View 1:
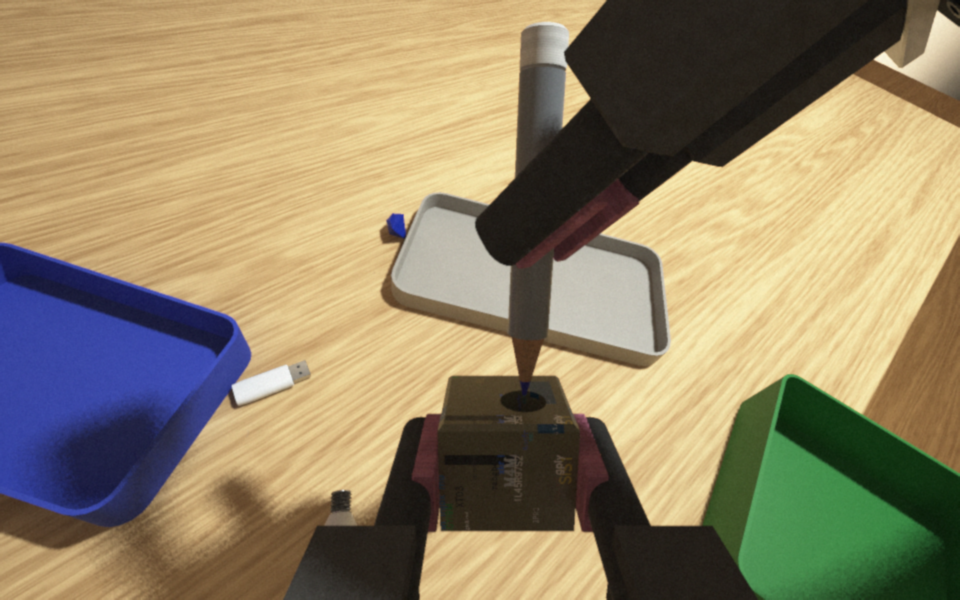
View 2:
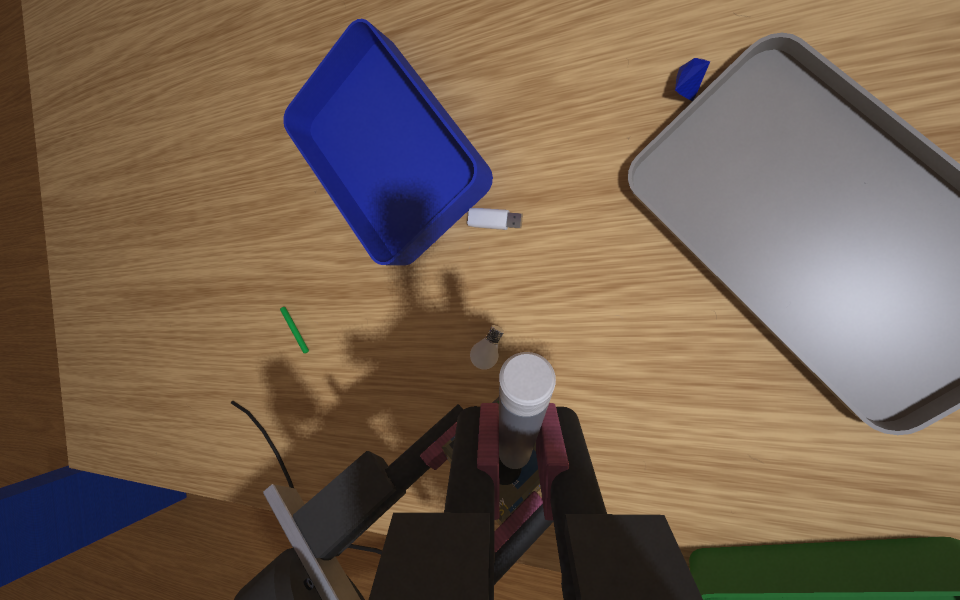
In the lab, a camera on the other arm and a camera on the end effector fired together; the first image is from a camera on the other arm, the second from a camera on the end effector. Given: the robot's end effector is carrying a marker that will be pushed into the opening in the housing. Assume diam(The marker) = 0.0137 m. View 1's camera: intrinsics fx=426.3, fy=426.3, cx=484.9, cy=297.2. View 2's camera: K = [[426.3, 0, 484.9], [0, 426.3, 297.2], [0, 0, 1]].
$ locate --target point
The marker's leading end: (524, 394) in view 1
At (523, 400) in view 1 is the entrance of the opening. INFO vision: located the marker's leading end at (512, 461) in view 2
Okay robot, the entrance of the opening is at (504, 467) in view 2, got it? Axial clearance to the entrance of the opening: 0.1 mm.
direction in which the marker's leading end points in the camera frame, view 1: [-0.03, 0.97, 0.24]

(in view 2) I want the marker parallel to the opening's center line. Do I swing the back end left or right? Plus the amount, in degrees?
1° left
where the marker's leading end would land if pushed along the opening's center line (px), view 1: (524, 394)
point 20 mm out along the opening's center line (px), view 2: (504, 457)

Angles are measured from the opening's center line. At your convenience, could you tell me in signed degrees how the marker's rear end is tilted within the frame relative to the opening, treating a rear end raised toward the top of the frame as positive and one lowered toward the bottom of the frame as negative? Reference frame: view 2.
-2°

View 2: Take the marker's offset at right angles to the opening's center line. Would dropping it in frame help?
Yes

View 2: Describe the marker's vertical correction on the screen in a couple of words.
Move it down
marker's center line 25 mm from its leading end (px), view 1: (528, 326)
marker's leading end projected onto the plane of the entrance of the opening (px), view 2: (512, 461)
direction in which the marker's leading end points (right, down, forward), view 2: [0.02, 0.51, 0.86]
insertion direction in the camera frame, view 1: [0.00, 0.97, 0.23]

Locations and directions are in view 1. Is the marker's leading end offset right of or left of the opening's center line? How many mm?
0.3 mm right
